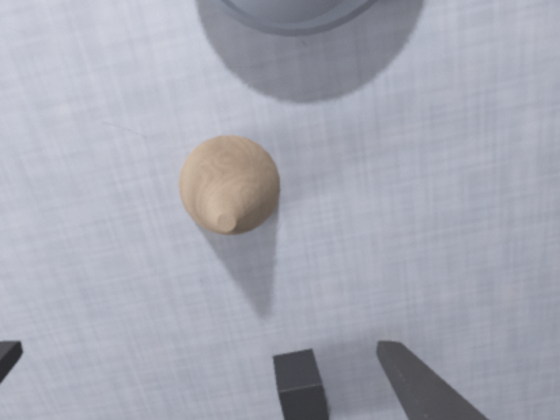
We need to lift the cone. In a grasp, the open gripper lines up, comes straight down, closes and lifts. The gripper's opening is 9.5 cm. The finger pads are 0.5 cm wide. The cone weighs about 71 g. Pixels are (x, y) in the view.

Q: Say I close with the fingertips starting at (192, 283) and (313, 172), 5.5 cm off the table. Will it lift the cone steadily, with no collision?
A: No.
